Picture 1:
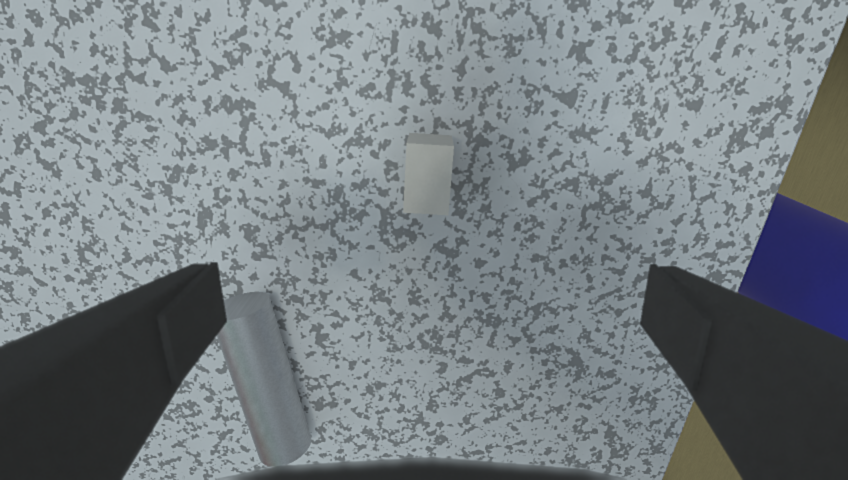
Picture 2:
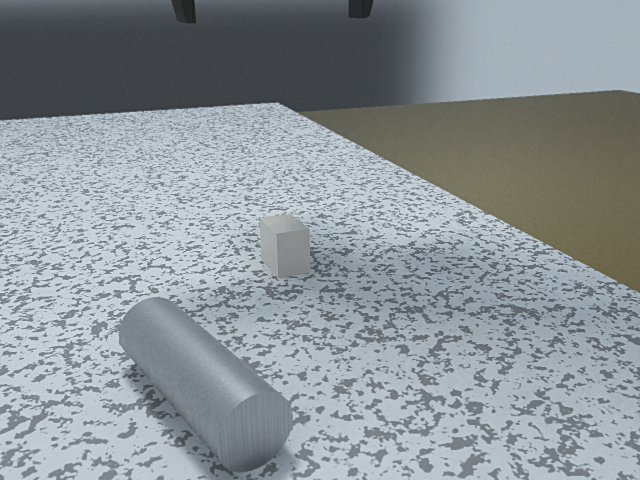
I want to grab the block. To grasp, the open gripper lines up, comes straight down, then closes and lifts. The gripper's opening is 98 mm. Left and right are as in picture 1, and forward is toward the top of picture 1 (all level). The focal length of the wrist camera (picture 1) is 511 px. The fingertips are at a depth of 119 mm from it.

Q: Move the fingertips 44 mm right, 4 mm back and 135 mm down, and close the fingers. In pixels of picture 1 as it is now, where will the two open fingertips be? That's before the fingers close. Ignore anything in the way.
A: (422, 173) and (626, 174)

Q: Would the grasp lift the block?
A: No
